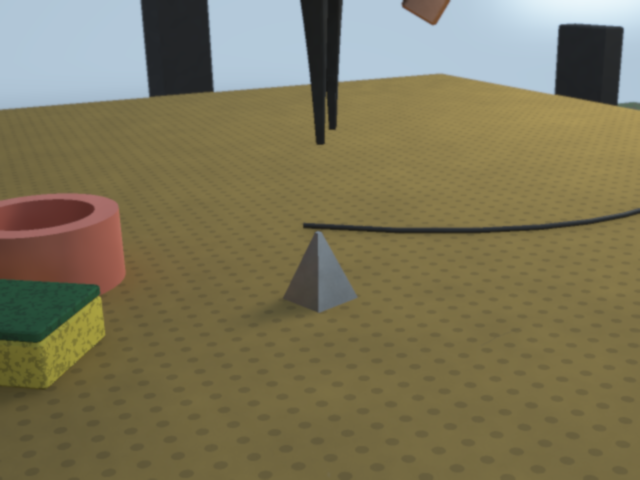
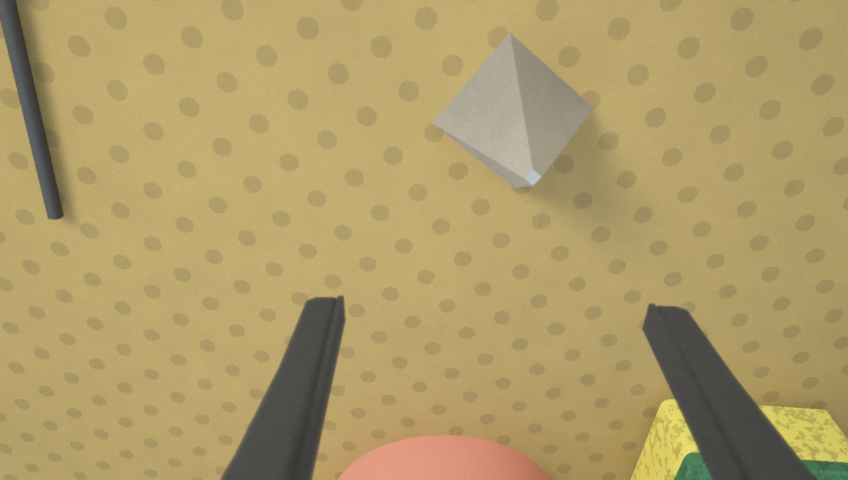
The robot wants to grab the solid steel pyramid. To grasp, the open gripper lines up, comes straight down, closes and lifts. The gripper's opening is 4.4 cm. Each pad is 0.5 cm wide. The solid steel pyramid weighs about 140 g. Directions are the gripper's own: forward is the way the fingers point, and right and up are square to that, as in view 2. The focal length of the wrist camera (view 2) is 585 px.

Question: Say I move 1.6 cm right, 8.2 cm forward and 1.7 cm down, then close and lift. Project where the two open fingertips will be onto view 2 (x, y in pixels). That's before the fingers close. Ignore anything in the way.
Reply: (442, 177) and (599, 181)

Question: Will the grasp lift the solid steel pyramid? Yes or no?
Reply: No

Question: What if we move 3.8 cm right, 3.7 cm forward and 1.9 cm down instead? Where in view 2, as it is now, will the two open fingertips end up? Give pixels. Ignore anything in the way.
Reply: (546, 277) and (748, 283)

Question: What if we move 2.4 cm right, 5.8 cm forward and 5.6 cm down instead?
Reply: (468, 343) and (625, 347)

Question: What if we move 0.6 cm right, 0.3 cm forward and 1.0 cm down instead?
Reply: (386, 346) and (660, 353)

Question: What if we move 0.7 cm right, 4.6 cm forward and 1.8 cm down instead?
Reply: (404, 247) and (595, 252)

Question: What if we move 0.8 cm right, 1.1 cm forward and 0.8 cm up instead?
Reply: (406, 225) and (689, 232)

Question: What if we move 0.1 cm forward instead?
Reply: (345, 304) and (643, 312)

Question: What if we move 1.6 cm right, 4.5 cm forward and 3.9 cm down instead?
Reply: (443, 324) and (622, 329)
